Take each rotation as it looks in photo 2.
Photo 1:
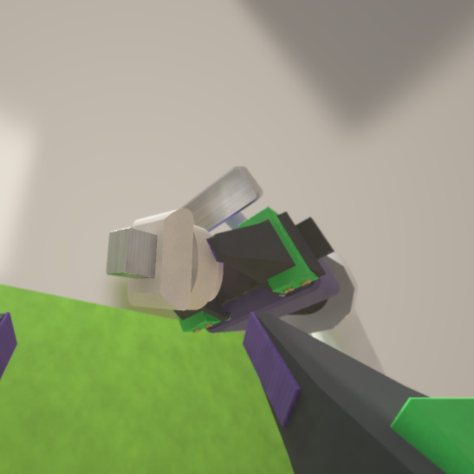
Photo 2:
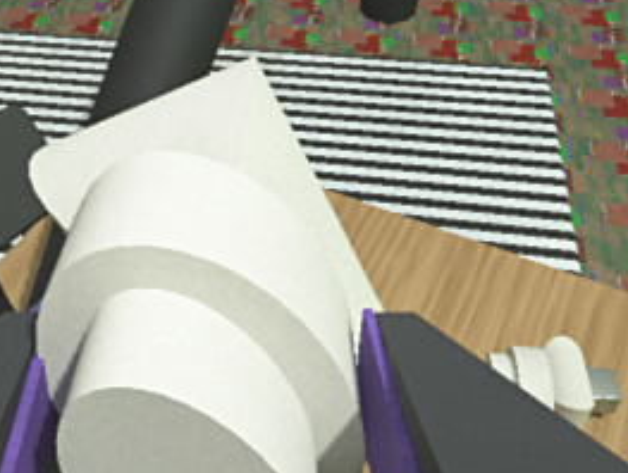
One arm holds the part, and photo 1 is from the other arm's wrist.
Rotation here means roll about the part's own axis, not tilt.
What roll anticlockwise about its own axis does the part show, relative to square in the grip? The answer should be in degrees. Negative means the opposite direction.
27
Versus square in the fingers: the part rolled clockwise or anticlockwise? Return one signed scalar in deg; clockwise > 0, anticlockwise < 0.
-27
